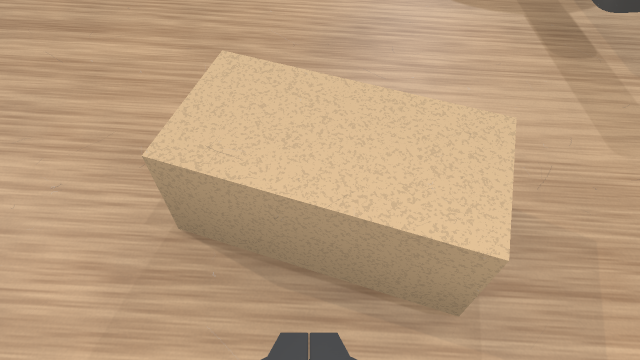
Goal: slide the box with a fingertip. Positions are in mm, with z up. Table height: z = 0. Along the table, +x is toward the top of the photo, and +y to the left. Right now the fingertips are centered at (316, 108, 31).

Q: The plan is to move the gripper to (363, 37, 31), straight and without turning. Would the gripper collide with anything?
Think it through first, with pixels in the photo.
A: Path of the gripper's tip: (308, 359) to (552, 190)
Height above the table: 31 mm to 31 mm
After 36 mm, a finger hits the box at (453, 253).
Answer: Yes.

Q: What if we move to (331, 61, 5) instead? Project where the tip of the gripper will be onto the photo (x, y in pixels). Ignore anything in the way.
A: (466, 330)

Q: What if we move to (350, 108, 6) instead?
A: (310, 266)
